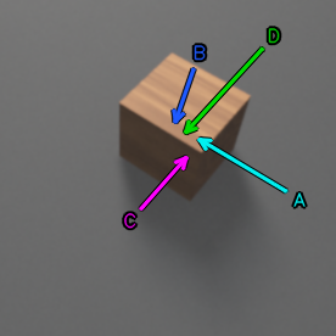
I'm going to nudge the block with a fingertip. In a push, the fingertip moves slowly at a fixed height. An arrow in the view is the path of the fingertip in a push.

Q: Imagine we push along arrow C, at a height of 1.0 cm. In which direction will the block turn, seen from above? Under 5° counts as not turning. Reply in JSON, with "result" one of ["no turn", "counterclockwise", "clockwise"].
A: {"result": "counterclockwise"}
